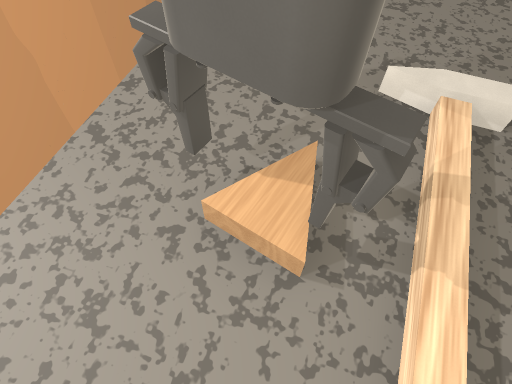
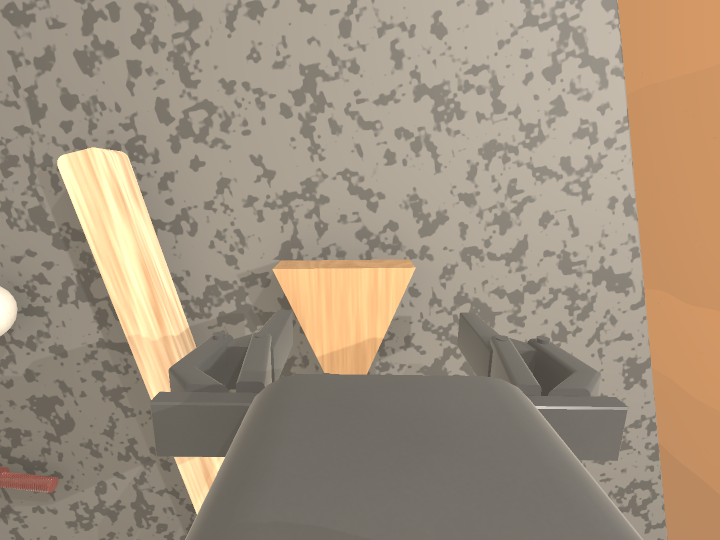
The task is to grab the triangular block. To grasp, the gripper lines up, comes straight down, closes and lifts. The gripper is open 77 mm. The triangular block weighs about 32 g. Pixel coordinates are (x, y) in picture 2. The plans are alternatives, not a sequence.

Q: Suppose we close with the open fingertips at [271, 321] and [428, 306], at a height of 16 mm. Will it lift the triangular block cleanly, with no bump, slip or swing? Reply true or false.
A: true

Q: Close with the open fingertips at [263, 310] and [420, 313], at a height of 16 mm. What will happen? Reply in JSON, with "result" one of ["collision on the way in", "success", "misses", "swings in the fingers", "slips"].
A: {"result": "success"}

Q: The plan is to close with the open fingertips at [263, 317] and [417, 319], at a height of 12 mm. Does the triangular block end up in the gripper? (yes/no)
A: yes

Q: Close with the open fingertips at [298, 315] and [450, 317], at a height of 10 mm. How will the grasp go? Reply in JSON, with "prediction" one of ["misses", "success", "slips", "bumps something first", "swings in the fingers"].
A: {"prediction": "bumps something first"}

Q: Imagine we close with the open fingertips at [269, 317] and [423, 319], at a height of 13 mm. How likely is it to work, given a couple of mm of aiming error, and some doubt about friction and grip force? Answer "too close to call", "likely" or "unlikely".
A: likely

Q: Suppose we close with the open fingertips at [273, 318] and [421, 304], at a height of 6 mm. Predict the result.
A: It's held firmly, and lifts cleanly.

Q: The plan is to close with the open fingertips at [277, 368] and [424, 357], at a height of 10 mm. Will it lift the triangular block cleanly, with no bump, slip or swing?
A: Yes
